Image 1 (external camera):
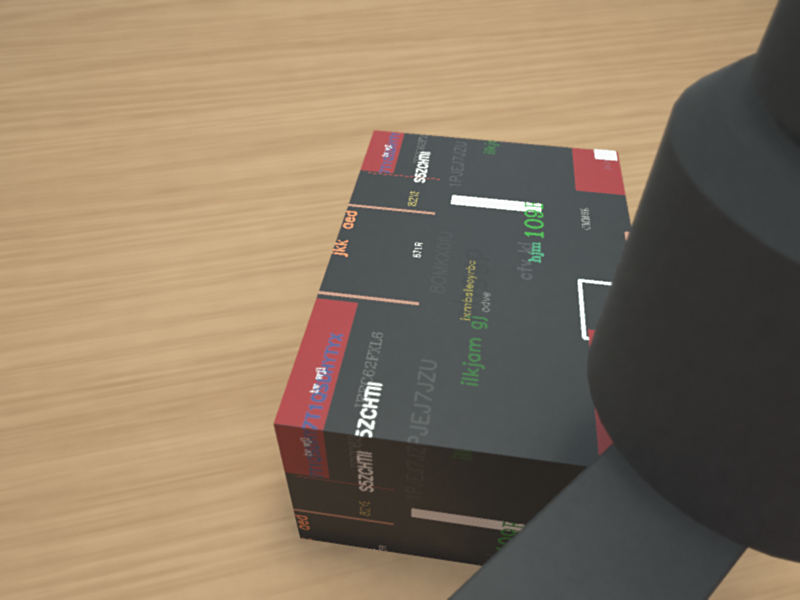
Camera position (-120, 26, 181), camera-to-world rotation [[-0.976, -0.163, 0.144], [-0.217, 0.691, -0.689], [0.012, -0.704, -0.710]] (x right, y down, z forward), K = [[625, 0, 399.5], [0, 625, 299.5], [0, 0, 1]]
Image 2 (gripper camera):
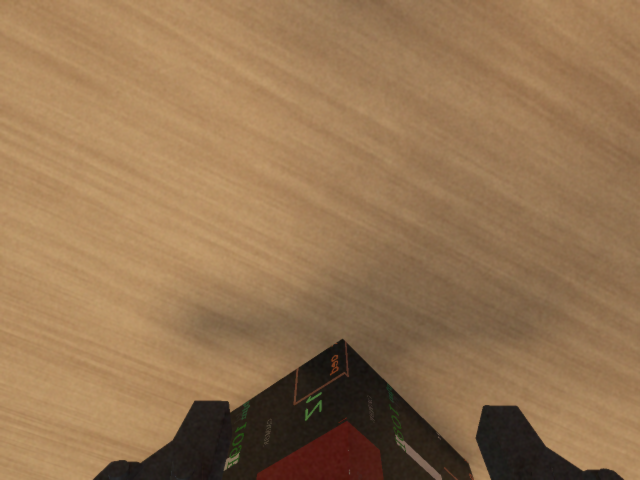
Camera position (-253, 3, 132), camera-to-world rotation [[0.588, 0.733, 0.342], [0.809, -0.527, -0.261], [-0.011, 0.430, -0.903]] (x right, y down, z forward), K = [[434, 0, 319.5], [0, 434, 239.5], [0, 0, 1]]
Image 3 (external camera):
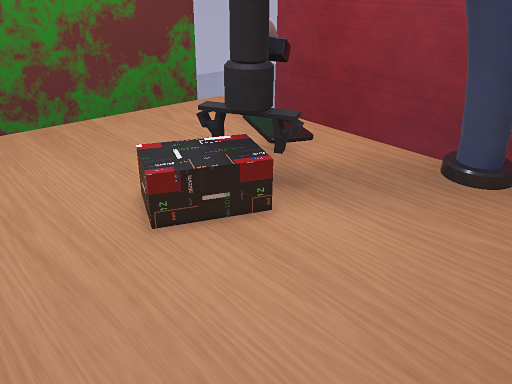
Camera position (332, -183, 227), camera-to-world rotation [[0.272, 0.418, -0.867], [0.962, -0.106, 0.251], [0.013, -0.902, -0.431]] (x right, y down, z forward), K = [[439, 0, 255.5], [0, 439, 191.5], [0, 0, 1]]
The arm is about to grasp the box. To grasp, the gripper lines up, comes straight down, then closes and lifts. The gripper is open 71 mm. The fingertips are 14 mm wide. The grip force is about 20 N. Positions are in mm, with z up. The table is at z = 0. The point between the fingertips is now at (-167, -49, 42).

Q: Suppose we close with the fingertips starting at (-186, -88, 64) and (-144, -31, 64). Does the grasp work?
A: No.
